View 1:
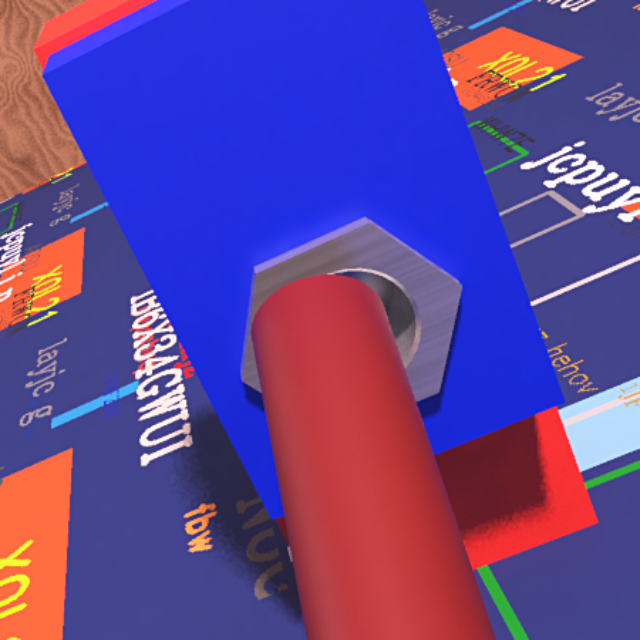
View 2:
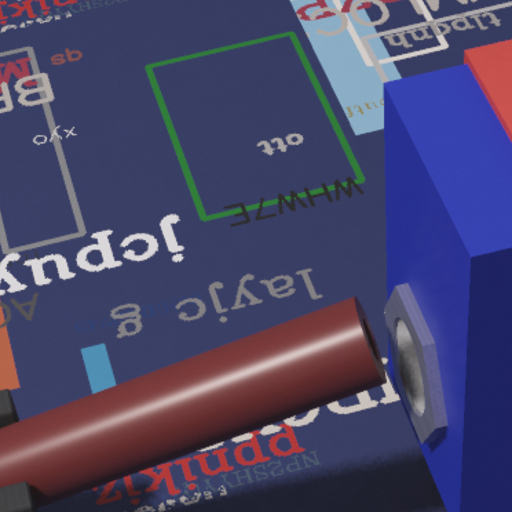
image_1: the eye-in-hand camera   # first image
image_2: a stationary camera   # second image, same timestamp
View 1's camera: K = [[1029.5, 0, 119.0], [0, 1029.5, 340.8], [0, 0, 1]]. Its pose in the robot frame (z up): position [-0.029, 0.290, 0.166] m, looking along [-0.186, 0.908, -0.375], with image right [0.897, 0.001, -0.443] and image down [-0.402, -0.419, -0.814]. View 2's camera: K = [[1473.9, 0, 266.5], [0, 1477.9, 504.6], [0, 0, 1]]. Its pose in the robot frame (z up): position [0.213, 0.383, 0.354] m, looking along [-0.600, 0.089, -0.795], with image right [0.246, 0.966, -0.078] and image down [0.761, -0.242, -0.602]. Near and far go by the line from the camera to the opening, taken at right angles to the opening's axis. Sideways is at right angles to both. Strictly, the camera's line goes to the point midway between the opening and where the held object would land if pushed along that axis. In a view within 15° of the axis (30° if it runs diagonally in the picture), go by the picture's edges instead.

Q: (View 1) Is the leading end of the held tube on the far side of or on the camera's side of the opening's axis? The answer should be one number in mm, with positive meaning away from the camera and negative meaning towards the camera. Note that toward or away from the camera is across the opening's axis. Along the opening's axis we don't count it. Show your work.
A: View 1: tip at (318, 326), opening at (350, 334)
View 2: tip at (370, 339), opening at (408, 366)
Let g be the gap along the axis, d the offset away from view 1's camera, and s the offset to the right in view 1
s ≈ -4.4 mm
In view 1 it looks -3.5 mm out along the axis: 0.46 g + 0.89 d + 0.02 s = -3.5
In view 2 it looks 7.5 mm out along the axis: 0.98 g + 0.15 d - 0.14 s = 7.5
Solving: g = 8.3 mm, d = -8.1 mm
Answer: -8.1

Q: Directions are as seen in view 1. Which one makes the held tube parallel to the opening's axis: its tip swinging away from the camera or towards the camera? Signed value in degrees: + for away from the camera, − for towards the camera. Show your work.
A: Tip at (318, 326)
50 mm back along its center line: (382, 575)
If it were straight, that would be at (388, 488)
The difference has a component of 89.5 px away from the camera
At about 6.35 px/mm, that's 89.5 / 6.35 = 14.1 mm
Its tail end leans asin(14.1 / 50) = 16° that way, so its tip points towards the camera
Answer: 16

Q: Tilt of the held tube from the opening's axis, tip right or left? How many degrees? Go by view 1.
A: Right, 7 degrees
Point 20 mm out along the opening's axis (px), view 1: (375, 385)
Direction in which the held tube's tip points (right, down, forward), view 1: [-0.03, -0.67, 0.74]
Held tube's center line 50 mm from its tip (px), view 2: (185, 407)
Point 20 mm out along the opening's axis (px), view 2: (331, 385)
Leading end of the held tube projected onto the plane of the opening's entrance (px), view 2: (403, 331)
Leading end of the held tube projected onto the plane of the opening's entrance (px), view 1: (309, 307)
